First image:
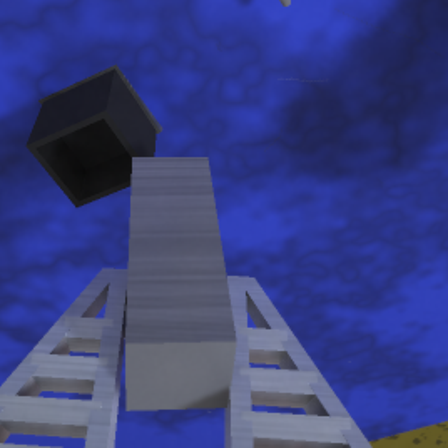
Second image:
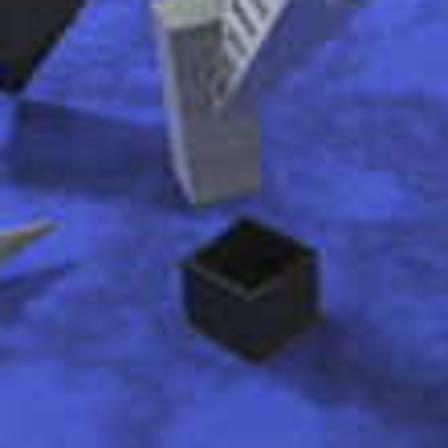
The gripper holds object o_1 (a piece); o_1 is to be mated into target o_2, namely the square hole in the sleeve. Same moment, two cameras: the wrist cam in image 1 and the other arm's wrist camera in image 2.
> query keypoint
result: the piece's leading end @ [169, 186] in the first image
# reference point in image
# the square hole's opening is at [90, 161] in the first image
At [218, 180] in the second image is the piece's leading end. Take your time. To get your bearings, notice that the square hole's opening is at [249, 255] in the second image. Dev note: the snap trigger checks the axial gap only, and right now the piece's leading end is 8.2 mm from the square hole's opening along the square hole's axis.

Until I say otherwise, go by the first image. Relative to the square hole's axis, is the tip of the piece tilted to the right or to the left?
Left
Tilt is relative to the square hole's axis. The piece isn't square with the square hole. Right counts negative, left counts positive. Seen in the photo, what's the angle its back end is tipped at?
-3°
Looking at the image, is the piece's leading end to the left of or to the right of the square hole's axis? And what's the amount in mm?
Right, 18 mm
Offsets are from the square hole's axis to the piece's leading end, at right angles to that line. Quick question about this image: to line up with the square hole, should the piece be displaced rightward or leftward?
It should be displaced leftward.
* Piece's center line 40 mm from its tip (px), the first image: [178, 367]
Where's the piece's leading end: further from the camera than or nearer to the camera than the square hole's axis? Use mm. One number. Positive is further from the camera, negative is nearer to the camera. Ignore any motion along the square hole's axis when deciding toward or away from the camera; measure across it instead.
-3
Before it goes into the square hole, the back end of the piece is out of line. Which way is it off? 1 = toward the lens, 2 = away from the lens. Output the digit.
1
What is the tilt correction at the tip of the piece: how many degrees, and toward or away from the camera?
2° toward the camera
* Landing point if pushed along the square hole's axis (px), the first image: [170, 161]
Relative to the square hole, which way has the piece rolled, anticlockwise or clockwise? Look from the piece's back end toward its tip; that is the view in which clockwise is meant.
Clockwise
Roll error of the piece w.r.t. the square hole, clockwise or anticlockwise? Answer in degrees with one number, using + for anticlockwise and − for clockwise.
-30
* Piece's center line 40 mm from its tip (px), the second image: [197, 14]
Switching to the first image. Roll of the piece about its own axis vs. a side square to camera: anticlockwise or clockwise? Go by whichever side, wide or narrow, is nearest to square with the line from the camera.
Clockwise
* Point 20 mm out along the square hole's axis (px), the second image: [244, 178]
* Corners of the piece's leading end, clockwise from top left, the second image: [175, 171], [241, 156], [263, 189], [193, 206]
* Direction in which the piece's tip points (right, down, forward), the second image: [0.06, 0.84, 0.55]
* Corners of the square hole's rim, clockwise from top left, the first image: [35, 148], [103, 118], [144, 174], [78, 201]
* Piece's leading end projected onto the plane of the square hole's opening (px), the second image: [220, 210]
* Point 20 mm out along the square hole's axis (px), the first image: [75, 228]
